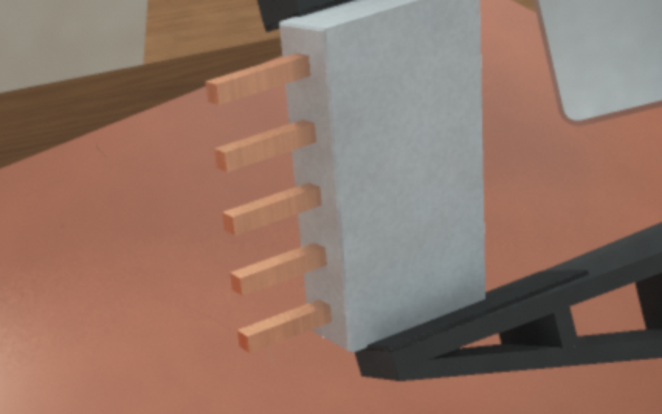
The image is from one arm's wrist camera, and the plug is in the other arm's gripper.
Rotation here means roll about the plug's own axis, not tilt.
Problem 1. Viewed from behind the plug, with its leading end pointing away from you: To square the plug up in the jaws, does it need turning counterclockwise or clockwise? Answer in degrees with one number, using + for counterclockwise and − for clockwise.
-18.3
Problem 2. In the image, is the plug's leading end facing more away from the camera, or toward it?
toward
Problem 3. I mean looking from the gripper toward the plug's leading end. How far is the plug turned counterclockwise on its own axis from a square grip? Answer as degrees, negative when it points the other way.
+18.3
